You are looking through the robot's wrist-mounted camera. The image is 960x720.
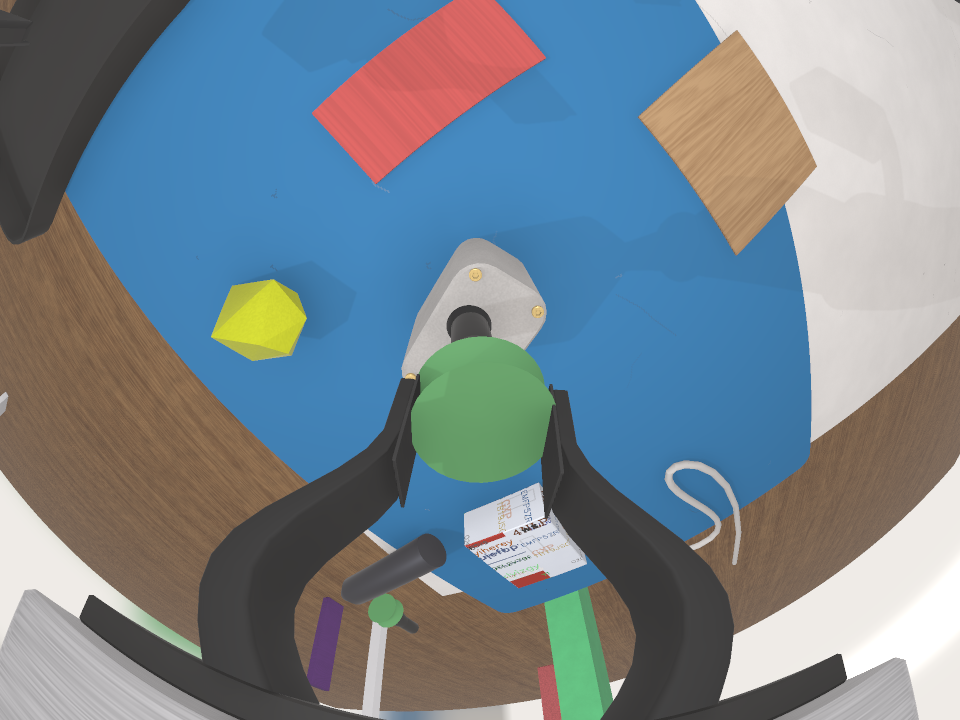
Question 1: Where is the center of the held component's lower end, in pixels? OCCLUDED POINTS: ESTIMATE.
(470, 329)

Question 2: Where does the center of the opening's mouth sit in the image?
(469, 326)

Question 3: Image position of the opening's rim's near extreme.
(468, 305)

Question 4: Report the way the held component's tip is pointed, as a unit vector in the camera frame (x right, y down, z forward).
[-0.08, -0.45, 0.89]

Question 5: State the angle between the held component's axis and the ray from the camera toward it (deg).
22°

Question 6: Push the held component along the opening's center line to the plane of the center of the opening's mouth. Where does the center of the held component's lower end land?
(470, 327)

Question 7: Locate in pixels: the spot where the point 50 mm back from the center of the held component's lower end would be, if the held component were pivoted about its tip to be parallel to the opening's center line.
(473, 417)

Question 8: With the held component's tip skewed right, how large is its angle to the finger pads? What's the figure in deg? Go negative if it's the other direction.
-7

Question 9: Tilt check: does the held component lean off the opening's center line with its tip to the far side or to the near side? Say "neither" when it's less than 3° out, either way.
neither

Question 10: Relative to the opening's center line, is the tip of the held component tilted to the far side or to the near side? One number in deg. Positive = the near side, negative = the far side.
-2

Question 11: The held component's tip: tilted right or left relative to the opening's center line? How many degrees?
Left, 2°

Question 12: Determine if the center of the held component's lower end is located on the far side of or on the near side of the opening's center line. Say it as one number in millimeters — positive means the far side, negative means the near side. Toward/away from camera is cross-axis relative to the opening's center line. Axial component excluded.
0
